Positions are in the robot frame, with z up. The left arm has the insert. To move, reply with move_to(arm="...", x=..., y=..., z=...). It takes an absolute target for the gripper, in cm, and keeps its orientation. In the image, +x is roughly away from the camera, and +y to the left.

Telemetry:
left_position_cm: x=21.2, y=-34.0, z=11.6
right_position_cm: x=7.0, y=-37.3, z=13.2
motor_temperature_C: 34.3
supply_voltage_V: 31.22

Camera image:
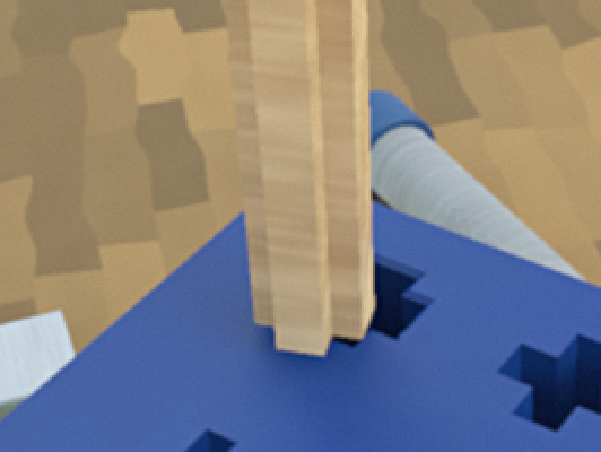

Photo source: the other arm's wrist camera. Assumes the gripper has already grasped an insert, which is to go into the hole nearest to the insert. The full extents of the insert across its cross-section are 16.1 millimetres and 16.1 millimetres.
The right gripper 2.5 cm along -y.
move_to(arm="right", x=7.0, y=-39.8, z=13.2)
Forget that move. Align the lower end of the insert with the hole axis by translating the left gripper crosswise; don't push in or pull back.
move_to(arm="left", x=21.8, y=-34.7, z=11.6)
